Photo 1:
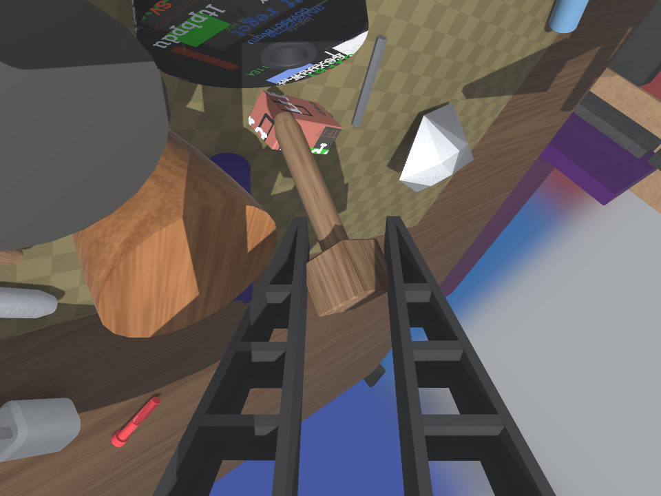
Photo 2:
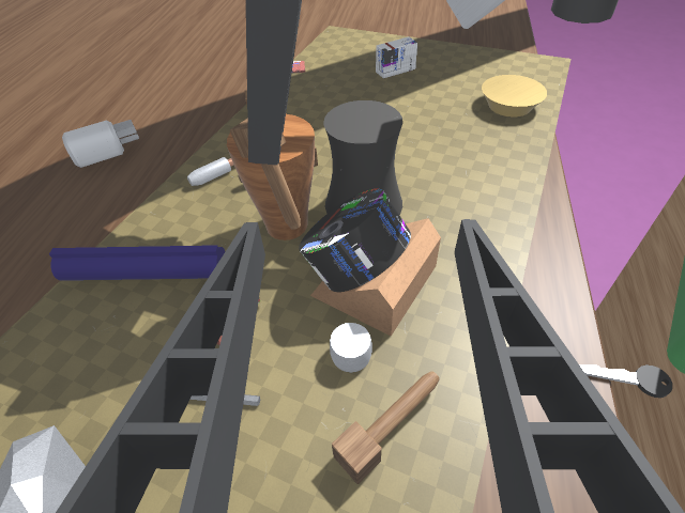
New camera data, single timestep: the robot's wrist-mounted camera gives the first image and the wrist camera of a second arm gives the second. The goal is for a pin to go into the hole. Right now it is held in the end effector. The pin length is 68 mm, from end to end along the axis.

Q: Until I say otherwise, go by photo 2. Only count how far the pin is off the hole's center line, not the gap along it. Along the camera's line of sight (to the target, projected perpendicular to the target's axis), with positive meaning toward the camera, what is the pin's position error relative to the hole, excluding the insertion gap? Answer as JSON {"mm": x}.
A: {"mm": -6}
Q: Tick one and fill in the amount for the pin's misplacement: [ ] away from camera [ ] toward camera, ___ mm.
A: Away from camera, 6 mm
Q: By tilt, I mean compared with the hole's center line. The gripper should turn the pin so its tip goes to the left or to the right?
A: So the tip goes to the right.
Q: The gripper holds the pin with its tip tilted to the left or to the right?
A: The tip is tilted to the left.
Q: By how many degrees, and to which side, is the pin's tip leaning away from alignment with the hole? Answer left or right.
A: 14.0 degrees, left
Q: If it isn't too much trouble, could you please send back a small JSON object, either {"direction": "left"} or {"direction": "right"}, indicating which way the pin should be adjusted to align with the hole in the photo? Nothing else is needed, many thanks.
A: {"direction": "right"}
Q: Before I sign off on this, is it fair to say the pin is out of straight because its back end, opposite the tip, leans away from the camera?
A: No
